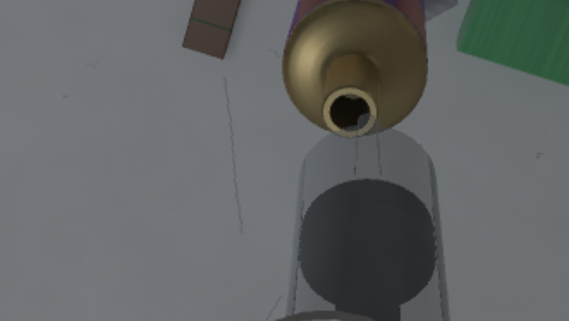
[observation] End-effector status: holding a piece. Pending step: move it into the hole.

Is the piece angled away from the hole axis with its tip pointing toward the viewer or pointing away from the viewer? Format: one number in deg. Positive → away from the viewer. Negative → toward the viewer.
-7
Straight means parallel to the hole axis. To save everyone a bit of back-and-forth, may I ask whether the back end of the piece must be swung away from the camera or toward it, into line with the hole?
Toward
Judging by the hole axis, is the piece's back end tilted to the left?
No
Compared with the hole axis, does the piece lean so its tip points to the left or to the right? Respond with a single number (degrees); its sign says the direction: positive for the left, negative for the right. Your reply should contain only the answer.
2
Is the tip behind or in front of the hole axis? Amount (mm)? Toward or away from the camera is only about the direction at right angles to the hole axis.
In front, 2.4 mm
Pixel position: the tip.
(367, 122)
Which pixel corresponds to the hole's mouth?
(349, 112)
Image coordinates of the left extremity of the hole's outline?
(329, 110)
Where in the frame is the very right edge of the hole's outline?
(370, 114)
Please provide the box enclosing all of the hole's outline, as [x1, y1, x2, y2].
[329, 93, 370, 131]
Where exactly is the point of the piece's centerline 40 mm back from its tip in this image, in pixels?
(367, 265)
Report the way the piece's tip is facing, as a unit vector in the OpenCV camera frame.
[0.01, -0.49, 0.87]
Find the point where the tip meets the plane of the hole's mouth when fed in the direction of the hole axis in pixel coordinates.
(368, 102)
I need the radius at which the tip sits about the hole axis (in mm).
4.1 mm
